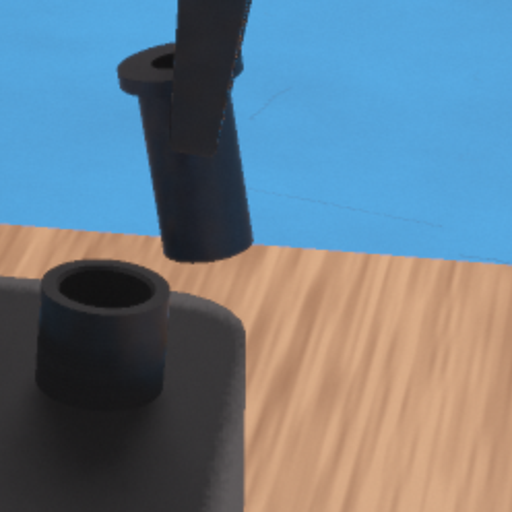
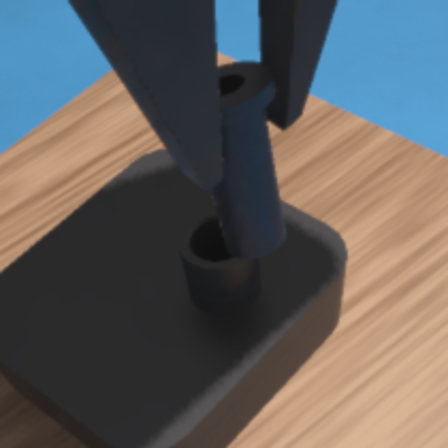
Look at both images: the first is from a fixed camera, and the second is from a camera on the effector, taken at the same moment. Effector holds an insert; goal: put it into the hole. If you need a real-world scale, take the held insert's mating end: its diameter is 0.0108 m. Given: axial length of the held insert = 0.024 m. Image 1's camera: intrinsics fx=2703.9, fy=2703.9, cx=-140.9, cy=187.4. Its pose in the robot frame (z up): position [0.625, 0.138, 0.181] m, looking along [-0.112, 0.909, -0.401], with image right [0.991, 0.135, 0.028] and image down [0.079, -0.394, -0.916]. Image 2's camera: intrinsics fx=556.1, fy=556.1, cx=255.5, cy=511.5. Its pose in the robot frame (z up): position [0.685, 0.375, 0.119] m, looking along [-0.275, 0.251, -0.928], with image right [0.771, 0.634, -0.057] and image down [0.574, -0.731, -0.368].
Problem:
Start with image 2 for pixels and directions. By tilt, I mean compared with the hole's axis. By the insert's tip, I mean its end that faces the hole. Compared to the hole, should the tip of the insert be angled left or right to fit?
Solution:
Left.
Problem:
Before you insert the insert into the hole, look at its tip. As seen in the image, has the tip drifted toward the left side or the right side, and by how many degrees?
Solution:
The right side, 7 degrees
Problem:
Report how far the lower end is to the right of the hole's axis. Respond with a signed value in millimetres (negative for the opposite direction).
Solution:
7.0
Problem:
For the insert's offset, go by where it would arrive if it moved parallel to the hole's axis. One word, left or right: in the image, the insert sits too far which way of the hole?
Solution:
right
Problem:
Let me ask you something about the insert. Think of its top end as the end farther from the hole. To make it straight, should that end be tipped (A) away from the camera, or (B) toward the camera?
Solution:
B
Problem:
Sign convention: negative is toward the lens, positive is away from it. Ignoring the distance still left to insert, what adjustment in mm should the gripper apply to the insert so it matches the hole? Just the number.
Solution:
9.8
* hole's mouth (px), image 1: [105, 286]
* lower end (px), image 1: [208, 245]
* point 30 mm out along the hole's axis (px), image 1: [122, 55]
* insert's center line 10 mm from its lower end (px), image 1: [195, 168]
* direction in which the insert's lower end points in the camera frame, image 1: [0.19, 0.93, 0.33]
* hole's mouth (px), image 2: [217, 238]
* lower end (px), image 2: [256, 239]
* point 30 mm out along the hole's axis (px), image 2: [192, 68]
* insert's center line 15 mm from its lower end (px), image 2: [236, 150]
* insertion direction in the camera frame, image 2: [0.06, 0.37, 0.93]
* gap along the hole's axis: 7.4 mm
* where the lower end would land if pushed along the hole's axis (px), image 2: [258, 271]
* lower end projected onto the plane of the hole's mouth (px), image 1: [203, 301]
